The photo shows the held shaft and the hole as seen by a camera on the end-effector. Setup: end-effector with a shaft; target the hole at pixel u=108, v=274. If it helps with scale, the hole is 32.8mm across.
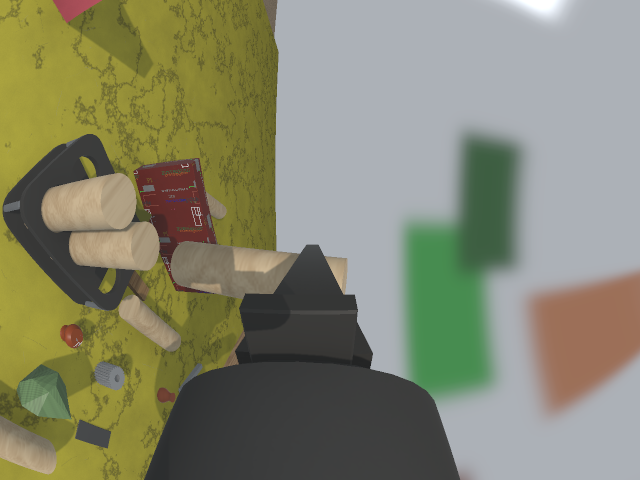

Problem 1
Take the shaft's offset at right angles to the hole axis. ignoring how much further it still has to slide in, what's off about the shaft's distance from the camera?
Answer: it's too close
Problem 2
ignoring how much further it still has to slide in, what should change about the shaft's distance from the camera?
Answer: make it farther
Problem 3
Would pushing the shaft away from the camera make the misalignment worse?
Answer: No
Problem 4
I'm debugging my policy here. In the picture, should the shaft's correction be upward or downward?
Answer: Downward
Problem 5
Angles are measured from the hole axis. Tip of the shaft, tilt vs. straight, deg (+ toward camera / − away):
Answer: -10°
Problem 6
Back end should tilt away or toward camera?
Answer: away
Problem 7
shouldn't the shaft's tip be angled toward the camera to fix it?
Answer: yes
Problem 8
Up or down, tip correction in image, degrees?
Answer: Down 6°
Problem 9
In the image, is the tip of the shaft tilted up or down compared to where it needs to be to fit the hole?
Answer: up
